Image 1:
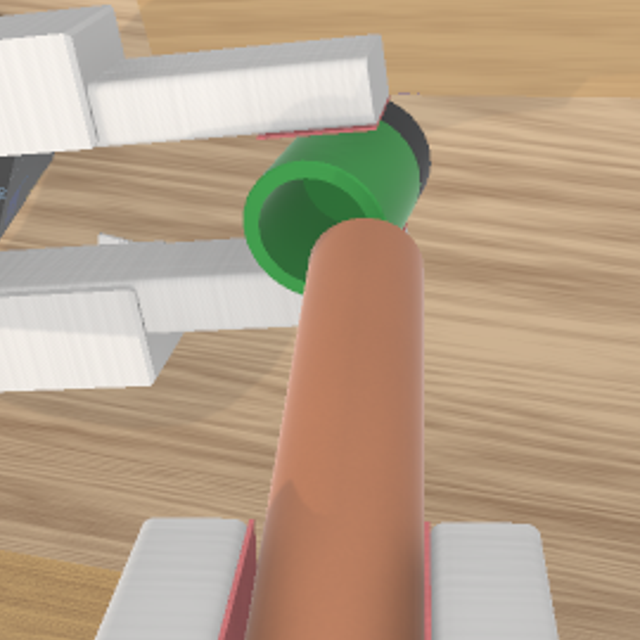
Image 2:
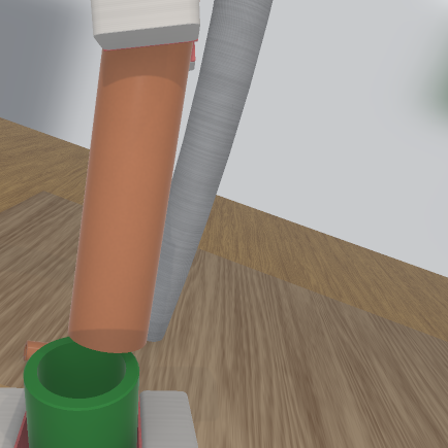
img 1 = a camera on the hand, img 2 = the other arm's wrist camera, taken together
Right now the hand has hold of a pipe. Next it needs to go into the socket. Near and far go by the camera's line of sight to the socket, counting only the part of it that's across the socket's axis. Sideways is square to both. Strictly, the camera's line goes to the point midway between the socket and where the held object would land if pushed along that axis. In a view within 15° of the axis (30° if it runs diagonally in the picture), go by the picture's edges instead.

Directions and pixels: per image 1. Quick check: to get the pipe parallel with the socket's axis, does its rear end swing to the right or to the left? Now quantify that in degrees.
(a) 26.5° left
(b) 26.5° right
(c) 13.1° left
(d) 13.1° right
c
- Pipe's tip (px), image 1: (366, 267)
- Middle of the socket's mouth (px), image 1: (314, 232)
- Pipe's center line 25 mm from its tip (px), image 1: (359, 351)
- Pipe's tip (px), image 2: (107, 334)
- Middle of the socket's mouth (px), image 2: (81, 367)
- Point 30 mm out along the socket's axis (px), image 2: (79, 257)
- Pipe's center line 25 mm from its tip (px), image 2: (120, 243)
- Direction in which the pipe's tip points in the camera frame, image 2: [-0.13, 0.97, 0.18]
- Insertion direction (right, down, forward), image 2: [-0.01, 0.93, 0.37]
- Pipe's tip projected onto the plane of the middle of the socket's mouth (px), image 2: (107, 343)
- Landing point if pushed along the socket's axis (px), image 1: (370, 260)
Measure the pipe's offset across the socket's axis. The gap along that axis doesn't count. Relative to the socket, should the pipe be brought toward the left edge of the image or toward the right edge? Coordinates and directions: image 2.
It should be brought toward the left edge.
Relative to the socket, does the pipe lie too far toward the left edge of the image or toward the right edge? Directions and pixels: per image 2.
It lies too far toward the right edge.
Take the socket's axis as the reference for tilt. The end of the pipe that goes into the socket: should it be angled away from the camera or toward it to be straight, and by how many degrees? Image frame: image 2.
Away from the camera, 10.8°
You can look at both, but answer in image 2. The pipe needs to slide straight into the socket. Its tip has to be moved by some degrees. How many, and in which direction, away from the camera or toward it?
10.8 degrees, away from the camera.
